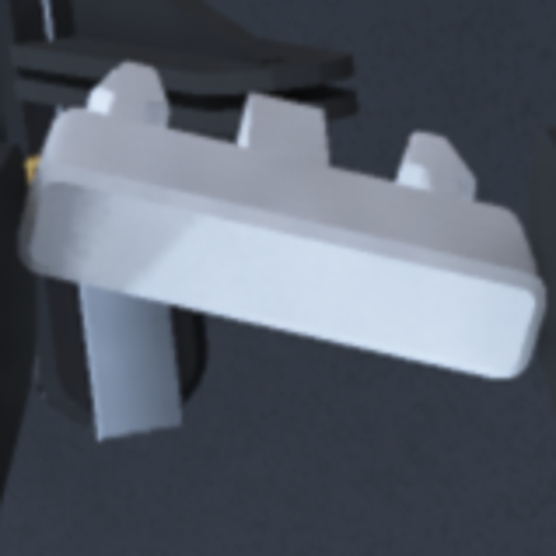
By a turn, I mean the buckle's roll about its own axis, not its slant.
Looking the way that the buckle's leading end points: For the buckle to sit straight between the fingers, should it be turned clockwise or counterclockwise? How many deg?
Counterclockwise, 16°
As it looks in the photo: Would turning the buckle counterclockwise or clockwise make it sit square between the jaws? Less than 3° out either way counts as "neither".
Counterclockwise
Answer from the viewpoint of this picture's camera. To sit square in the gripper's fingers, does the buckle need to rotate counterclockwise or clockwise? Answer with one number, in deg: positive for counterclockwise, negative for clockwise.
16
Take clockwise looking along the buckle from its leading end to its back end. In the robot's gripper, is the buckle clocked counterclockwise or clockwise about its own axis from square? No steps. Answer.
Counterclockwise
